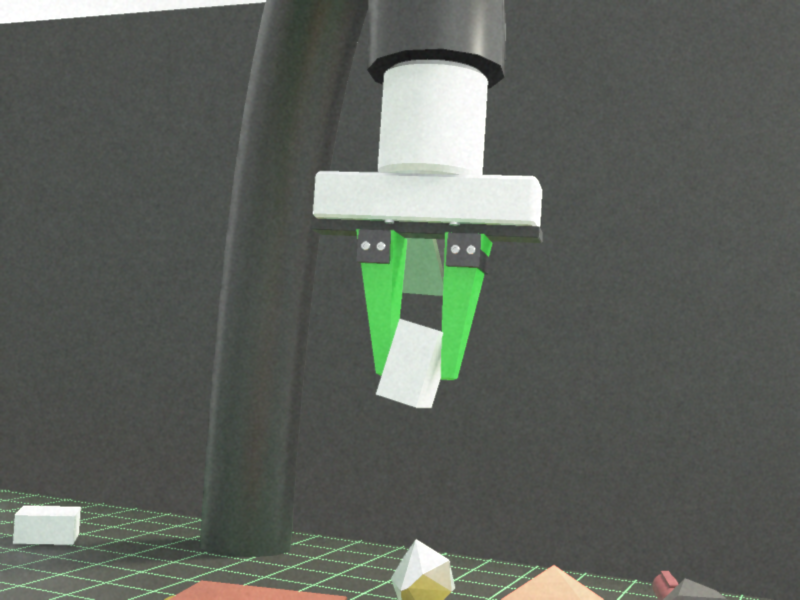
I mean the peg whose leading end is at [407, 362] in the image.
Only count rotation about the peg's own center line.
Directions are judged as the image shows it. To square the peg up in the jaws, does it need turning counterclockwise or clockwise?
Counterclockwise
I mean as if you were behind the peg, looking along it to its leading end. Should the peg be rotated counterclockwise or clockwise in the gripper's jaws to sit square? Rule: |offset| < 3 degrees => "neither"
Clockwise
